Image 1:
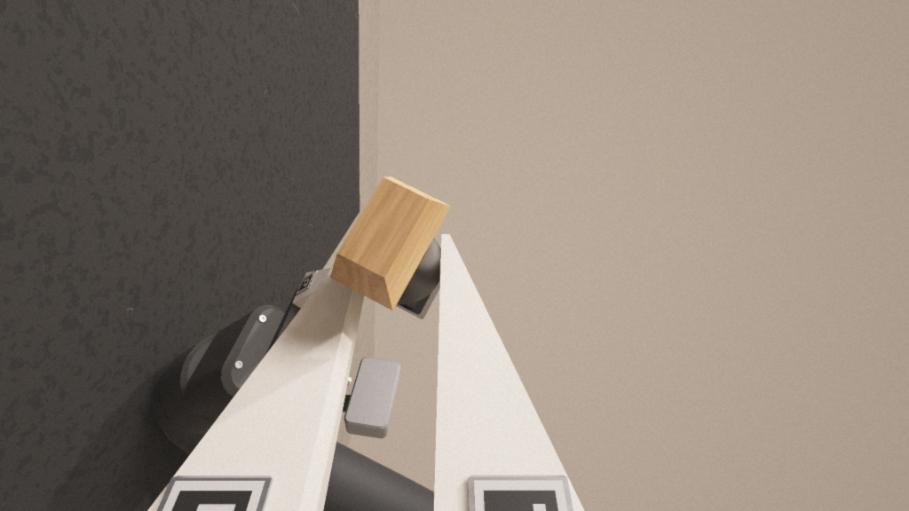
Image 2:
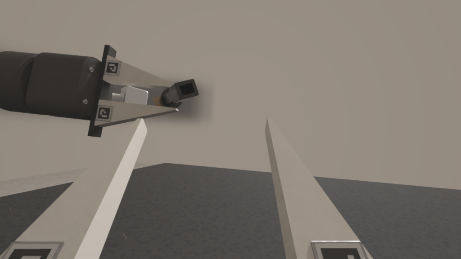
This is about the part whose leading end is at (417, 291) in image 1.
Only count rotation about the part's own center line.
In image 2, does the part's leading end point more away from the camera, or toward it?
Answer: Toward
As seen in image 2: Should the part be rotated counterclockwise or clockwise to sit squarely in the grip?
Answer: Clockwise
